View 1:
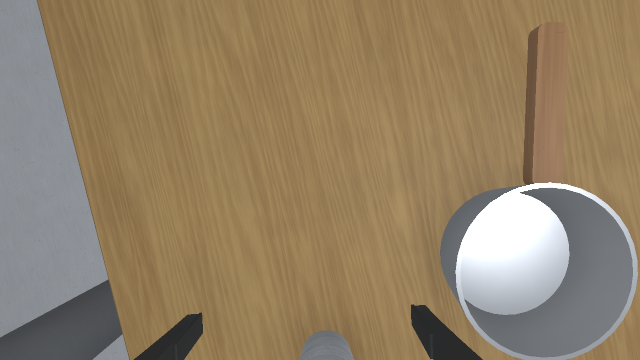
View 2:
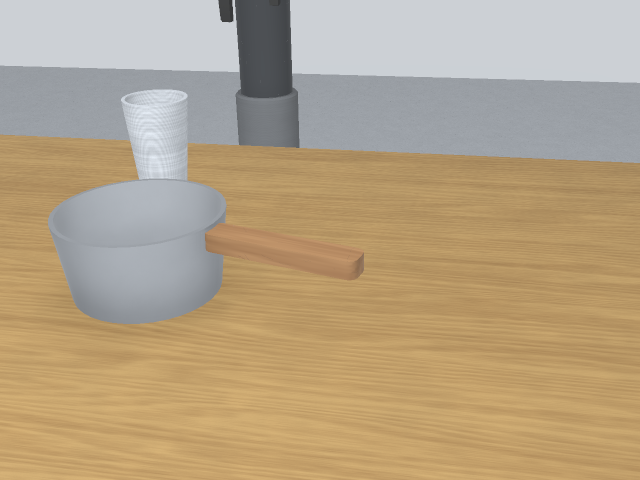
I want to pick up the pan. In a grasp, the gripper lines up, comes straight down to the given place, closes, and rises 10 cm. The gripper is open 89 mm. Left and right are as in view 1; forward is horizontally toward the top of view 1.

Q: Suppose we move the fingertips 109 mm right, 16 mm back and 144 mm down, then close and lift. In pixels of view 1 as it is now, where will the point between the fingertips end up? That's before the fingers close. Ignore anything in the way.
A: [452, 267]

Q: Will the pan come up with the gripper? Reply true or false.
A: true

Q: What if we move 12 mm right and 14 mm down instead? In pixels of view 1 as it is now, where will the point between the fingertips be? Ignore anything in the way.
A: [334, 306]

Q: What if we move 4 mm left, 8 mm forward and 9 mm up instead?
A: [294, 308]

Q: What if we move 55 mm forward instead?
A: [306, 189]
